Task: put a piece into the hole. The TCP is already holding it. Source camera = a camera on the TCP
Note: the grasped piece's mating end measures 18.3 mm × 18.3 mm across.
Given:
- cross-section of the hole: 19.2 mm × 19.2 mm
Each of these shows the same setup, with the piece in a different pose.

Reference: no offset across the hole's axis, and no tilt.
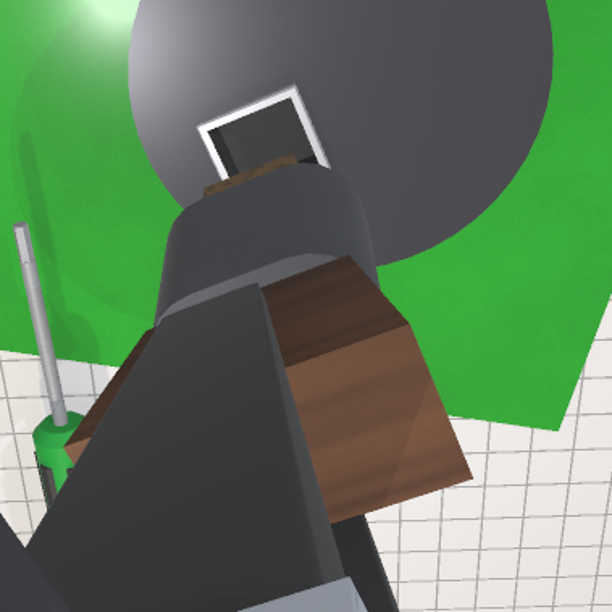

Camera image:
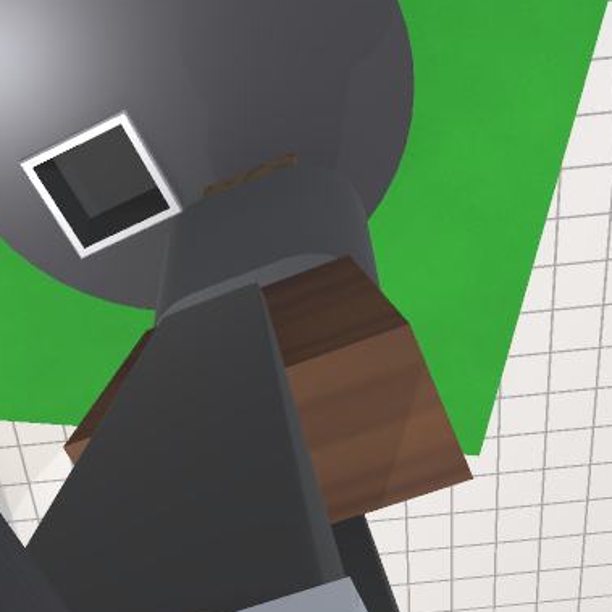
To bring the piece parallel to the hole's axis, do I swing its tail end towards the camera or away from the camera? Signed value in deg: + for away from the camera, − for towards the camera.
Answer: 0
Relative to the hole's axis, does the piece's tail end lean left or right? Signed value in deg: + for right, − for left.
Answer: -2
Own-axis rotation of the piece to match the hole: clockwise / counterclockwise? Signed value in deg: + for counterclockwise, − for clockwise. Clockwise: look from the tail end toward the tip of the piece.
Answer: 3
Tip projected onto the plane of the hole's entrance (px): [266, 207]

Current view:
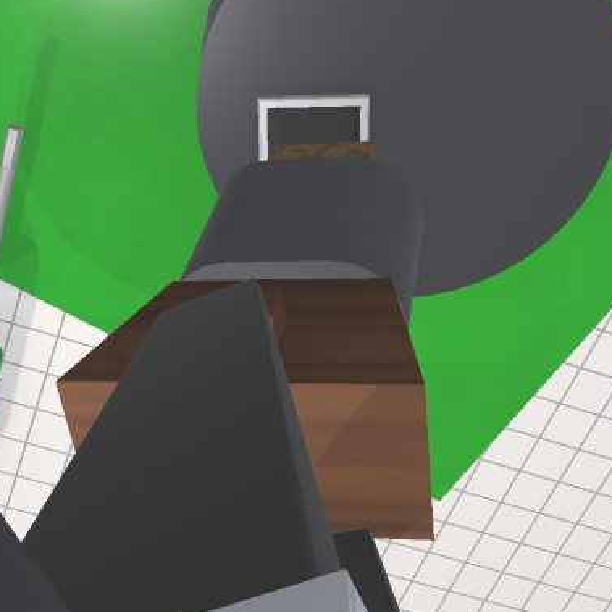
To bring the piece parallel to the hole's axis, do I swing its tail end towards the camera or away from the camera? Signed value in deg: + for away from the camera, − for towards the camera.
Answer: -2
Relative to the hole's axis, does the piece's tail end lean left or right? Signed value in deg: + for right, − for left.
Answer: -11
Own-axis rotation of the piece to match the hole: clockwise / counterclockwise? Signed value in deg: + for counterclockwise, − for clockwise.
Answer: -6
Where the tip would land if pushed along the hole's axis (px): [323, 138]

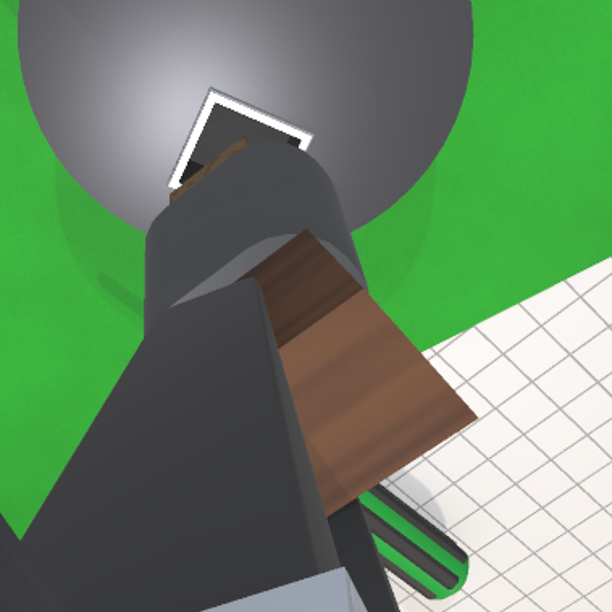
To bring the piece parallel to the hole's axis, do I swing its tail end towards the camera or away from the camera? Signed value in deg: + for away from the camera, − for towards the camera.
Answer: 0
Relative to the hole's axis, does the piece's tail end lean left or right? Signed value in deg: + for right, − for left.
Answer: 5
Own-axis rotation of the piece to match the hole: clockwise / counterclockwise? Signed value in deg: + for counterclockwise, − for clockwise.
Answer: 27
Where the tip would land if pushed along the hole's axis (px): [238, 162]

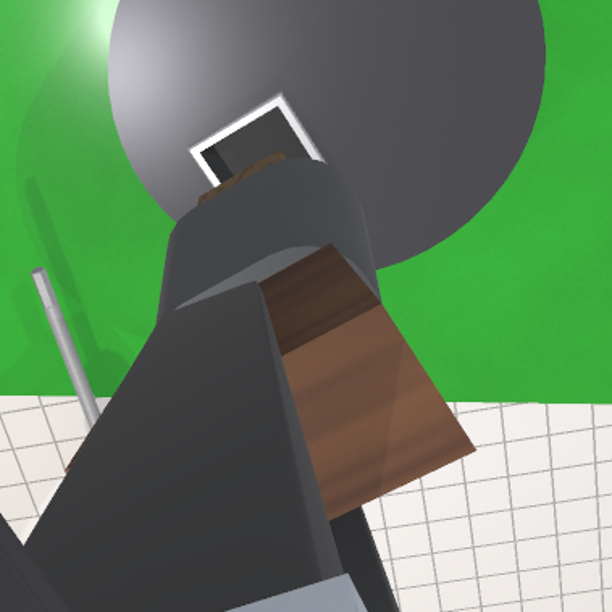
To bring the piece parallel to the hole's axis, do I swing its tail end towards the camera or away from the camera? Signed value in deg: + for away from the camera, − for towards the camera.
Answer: 0
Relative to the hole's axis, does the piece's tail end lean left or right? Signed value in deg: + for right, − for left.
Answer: 0
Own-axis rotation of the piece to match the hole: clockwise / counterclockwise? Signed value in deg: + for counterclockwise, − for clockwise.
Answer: 0
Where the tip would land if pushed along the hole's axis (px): [263, 165]

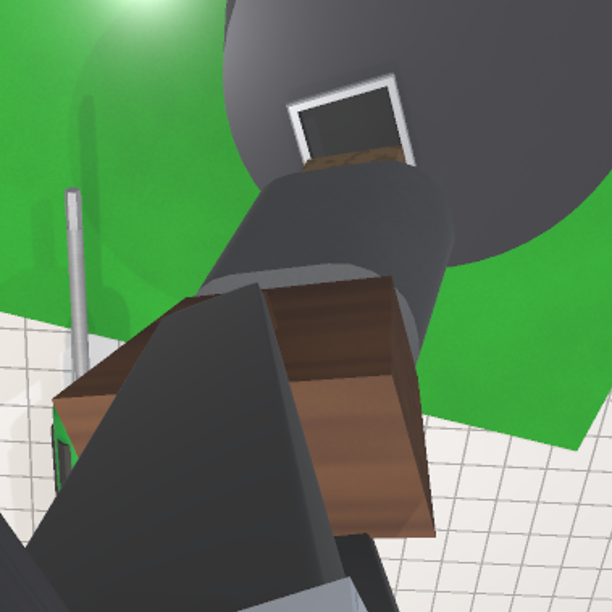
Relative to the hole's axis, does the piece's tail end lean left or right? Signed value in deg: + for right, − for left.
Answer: -18
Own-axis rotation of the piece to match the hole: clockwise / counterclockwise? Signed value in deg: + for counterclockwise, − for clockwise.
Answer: 0
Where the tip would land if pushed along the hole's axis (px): [353, 139]

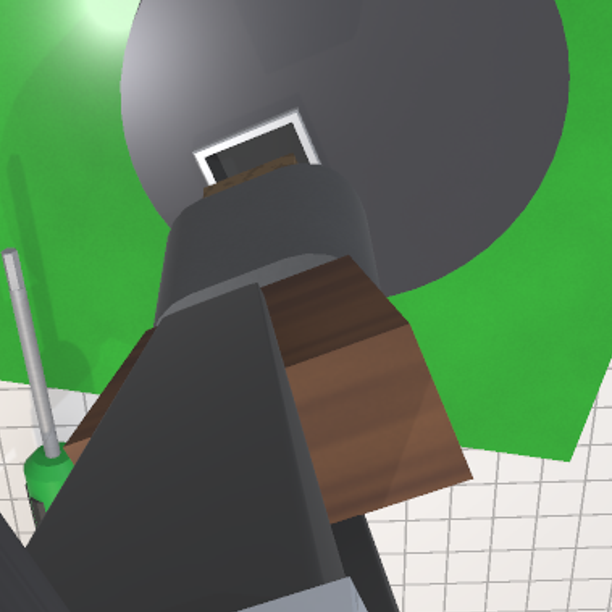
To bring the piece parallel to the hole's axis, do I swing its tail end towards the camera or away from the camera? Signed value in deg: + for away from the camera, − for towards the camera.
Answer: 0
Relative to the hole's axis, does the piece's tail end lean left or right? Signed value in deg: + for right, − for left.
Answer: 0
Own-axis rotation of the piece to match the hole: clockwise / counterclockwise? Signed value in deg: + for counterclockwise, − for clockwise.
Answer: 0
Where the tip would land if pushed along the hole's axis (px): [266, 180]

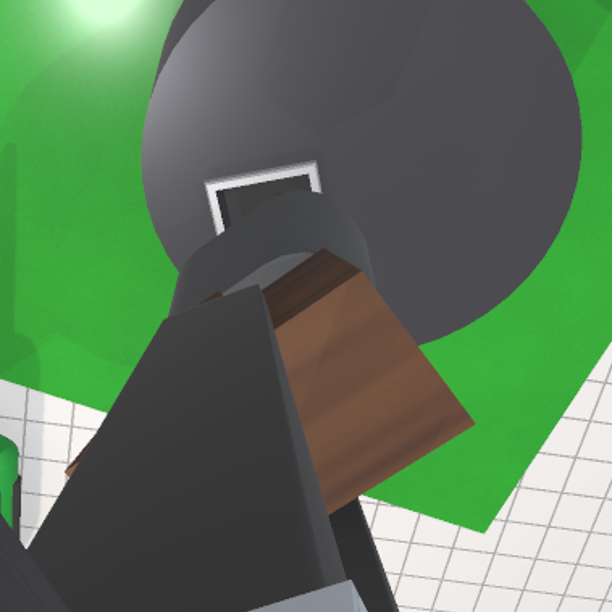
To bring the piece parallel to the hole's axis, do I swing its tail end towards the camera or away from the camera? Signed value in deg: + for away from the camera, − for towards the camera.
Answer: 8
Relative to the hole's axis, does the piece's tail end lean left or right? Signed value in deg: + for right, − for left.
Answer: -1
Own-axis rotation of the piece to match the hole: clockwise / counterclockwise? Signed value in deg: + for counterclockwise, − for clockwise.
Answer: -26
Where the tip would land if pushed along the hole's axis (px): [271, 226]
